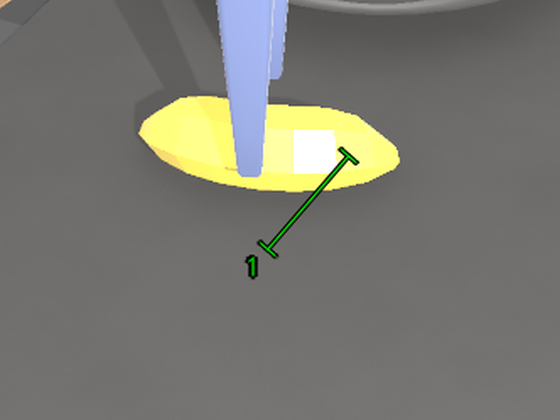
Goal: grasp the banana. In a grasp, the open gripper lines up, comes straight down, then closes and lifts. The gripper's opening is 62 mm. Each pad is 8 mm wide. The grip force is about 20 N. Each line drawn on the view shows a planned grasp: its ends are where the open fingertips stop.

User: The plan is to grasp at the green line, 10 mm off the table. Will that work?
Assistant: No
